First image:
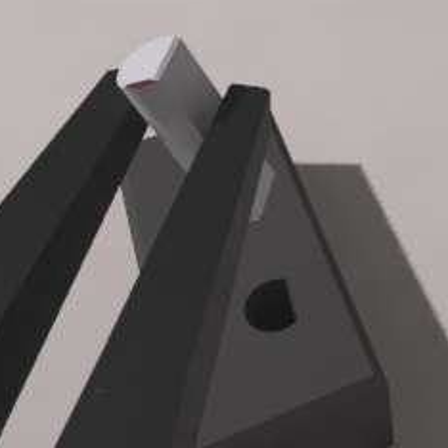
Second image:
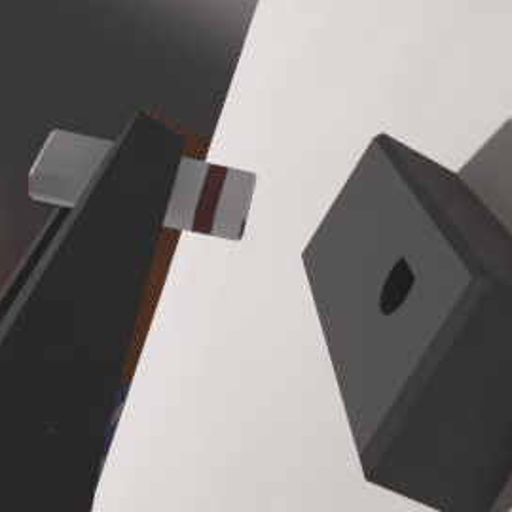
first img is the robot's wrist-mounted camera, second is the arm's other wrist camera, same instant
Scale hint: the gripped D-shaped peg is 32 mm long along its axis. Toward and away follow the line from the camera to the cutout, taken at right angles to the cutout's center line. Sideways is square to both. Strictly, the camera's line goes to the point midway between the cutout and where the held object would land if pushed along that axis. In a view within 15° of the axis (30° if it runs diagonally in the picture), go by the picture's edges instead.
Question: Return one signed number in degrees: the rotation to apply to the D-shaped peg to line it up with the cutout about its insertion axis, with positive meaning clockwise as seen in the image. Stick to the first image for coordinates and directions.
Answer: -29.8
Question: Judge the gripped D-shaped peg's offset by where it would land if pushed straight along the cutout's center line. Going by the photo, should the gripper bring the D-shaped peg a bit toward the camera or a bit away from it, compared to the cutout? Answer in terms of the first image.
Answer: A bit toward the camera, 0.7 mm.
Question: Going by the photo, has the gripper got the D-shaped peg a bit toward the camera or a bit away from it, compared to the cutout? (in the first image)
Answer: A bit away from the camera, 0.7 mm.
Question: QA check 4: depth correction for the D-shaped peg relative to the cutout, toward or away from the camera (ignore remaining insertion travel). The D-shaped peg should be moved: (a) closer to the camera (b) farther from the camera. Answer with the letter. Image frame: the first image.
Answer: a
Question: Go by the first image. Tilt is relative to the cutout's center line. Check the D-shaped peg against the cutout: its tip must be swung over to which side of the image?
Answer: Left
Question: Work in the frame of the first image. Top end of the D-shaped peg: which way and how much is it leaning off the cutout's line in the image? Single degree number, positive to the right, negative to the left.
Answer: -18.4°
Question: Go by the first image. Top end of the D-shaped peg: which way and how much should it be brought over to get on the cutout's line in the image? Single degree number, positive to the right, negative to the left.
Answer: 18.4°
